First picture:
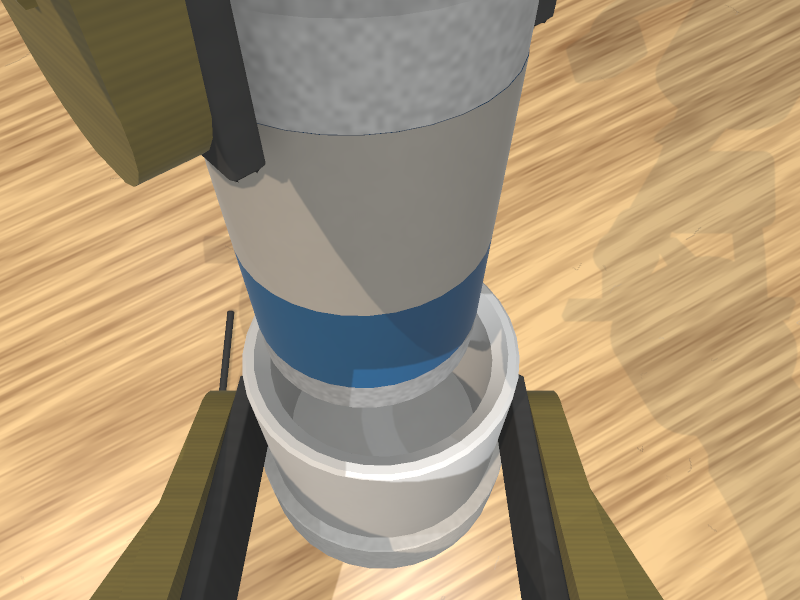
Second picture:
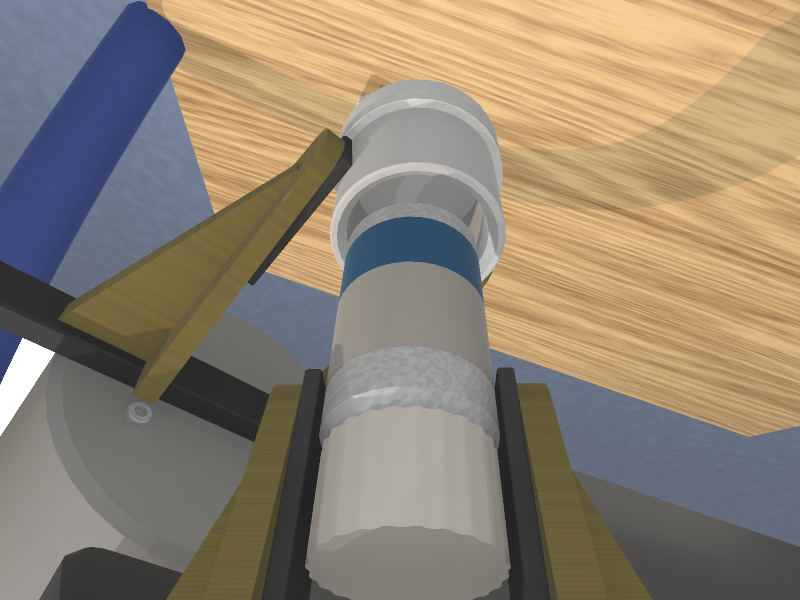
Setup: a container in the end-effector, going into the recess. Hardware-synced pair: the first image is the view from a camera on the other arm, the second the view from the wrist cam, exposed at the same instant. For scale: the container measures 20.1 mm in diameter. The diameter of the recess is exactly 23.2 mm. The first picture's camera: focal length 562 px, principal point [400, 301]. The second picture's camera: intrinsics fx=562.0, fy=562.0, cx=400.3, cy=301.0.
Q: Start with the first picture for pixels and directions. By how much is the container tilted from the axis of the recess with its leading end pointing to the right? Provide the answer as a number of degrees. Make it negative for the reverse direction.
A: 0
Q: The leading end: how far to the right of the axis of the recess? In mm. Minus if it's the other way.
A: -1
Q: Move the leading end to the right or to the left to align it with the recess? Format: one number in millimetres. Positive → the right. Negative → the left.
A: 1
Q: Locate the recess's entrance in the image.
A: [381, 343]
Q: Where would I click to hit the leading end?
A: [369, 325]
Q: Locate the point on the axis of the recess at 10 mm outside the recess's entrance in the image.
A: [380, 281]
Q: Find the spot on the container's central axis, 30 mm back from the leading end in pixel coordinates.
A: [352, 18]
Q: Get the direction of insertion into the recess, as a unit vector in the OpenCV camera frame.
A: [-0.01, 0.61, 0.79]
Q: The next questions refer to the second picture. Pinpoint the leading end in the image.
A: [411, 249]
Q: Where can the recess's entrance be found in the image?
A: [417, 242]
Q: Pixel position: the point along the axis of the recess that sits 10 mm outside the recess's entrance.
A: [417, 283]
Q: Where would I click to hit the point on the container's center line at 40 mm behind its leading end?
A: [408, 485]
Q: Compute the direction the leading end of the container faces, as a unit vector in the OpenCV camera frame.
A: [0.02, -0.68, 0.73]
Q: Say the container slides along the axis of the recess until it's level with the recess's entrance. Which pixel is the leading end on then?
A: [412, 237]
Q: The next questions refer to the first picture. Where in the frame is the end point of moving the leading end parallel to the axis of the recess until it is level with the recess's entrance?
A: [369, 342]
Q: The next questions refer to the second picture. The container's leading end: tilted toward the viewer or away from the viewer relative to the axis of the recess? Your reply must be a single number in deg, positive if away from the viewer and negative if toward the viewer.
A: 0
